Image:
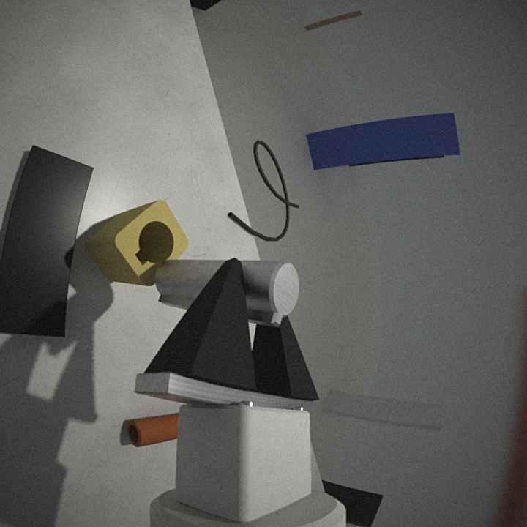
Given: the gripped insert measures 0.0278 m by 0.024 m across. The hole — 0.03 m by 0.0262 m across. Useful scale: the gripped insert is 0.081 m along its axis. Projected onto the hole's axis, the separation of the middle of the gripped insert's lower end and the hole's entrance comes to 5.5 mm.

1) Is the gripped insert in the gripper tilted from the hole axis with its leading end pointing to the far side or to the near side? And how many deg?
far side, 0.2°
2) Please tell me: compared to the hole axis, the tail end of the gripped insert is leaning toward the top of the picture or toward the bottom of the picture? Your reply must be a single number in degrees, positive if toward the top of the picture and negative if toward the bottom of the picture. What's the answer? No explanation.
-0.9
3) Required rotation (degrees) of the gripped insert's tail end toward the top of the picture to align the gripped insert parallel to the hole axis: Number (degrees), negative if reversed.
0.9
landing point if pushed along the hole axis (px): (165, 278)
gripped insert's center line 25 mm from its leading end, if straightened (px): (196, 280)
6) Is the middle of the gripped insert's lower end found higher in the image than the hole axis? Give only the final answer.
no
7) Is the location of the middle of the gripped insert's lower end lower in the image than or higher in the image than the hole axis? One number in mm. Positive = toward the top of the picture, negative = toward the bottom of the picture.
-22.4
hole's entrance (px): (157, 242)
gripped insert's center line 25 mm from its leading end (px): (196, 281)
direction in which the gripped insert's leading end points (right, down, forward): [-0.82, -0.02, 0.57]
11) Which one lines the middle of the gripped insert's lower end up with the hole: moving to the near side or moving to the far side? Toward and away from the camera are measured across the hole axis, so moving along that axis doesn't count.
near side
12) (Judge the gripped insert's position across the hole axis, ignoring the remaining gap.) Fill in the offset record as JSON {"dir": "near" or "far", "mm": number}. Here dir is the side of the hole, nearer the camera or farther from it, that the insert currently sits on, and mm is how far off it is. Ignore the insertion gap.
{"dir": "far", "mm": 6.0}
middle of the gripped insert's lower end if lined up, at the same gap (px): (161, 241)
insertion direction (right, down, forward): [-0.83, 0.00, 0.56]
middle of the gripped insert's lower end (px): (170, 279)
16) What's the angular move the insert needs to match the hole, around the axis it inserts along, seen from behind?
21.5 degrees clockwise
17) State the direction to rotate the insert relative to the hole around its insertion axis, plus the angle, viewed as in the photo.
clockwise, 21.5°
